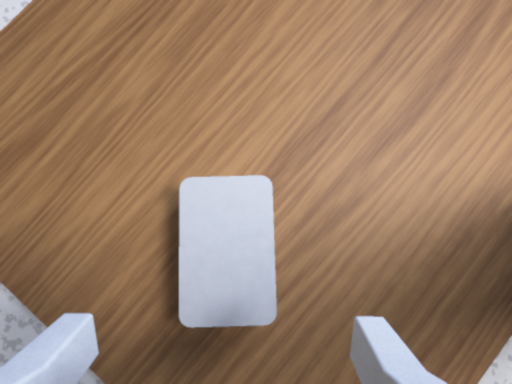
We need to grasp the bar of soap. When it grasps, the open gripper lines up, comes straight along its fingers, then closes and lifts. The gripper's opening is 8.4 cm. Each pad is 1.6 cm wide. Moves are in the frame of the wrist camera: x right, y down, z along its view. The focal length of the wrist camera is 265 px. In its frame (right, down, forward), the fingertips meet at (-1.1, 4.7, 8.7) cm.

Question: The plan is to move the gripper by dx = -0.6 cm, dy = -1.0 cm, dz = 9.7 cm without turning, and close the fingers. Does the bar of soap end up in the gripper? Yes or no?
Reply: Yes
